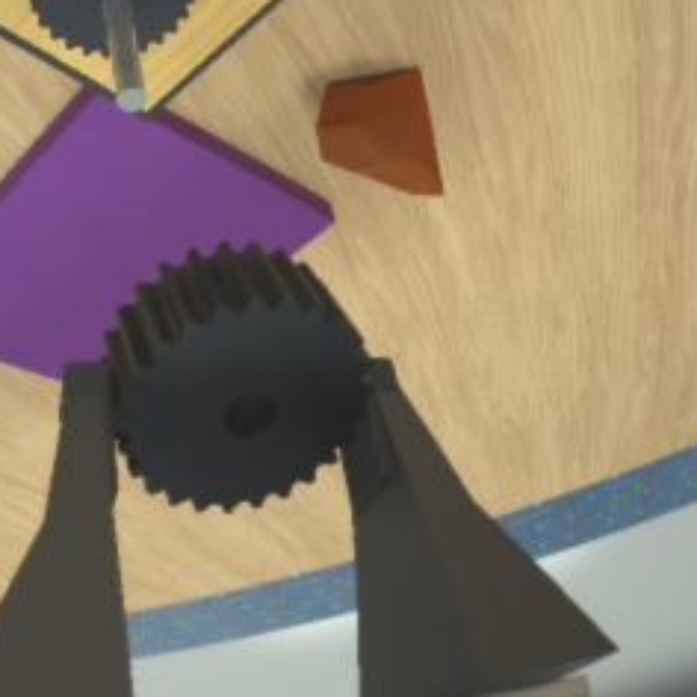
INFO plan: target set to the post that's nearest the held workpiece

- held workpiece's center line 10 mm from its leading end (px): (239, 391)
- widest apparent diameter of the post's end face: 31 px
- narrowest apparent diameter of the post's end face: 23 px
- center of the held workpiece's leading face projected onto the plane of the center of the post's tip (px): (176, 117)

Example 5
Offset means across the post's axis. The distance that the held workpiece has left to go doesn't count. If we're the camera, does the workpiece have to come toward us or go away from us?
toward us

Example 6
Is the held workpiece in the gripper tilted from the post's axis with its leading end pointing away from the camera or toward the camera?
away

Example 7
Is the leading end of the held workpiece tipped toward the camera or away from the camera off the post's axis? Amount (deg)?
21.9 degrees away
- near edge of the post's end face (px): (129, 88)

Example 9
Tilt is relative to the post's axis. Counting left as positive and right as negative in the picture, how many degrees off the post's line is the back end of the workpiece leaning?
-8.5°

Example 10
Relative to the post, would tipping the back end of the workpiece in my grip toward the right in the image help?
No
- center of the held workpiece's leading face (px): (221, 351)
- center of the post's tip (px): (132, 100)
